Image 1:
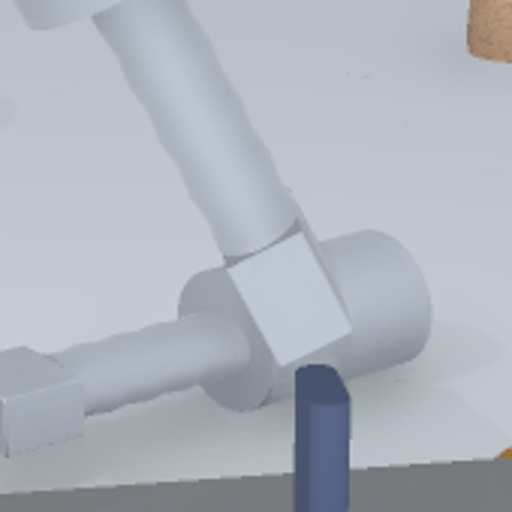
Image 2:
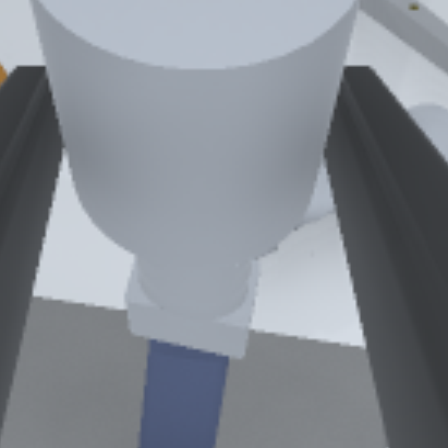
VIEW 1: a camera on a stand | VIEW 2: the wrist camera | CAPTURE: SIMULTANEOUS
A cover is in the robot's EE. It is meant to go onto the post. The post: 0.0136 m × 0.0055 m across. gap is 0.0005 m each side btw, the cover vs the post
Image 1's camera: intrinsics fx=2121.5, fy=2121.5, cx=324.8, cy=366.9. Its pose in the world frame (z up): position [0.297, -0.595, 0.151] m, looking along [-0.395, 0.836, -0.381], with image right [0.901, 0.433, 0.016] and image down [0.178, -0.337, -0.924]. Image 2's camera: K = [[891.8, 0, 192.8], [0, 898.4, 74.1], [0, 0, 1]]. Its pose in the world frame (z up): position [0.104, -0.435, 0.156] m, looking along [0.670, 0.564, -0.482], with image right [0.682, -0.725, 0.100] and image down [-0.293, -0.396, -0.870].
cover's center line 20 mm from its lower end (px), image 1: [238, 190]

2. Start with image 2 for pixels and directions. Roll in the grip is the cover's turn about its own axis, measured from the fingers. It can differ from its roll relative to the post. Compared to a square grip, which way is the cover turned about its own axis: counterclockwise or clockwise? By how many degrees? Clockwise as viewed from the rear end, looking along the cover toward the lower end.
13° clockwise
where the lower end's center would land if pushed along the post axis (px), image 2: [188, 353]

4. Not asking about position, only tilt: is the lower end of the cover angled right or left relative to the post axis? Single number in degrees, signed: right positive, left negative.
3
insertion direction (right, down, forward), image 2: [-0.10, 0.87, 0.48]
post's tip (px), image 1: [322, 384]
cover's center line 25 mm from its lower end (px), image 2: [193, 252]
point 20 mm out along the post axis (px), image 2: [202, 252]
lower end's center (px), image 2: [193, 315]
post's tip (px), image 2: [189, 346]

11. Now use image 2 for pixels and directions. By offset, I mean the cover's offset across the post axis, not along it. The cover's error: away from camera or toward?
Toward the camera.

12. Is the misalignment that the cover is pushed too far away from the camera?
No
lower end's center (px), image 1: [310, 323]
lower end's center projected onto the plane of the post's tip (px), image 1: [309, 385]

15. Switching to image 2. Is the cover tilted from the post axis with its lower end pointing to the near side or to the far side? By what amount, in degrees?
27° to the far side

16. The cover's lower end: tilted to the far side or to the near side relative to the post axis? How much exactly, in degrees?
27° to the far side
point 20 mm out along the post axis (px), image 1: [325, 236]
